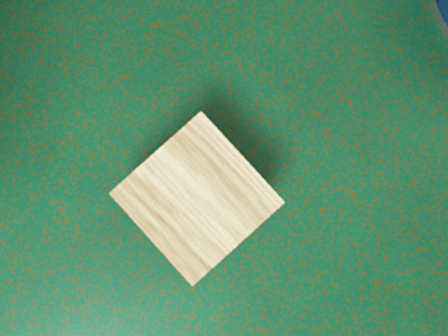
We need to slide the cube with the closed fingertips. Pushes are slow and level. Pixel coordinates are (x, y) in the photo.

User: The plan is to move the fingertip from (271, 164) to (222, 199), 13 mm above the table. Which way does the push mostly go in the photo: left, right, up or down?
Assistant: left

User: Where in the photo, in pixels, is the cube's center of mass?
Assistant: (193, 203)

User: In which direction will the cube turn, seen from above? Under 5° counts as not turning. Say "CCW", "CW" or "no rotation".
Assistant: CW
